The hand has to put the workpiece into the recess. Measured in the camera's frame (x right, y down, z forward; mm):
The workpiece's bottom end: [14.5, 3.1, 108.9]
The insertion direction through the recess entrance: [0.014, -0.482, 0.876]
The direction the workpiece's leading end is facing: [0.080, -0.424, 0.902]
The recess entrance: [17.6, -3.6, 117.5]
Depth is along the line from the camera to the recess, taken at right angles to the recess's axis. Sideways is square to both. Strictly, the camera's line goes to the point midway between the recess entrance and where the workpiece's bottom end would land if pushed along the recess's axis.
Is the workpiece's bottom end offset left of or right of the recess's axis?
left
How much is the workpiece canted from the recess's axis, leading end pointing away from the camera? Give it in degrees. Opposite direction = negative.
4
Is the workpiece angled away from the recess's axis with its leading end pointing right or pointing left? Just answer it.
right
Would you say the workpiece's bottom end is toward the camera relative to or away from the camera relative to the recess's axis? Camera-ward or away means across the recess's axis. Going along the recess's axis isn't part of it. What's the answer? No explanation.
away
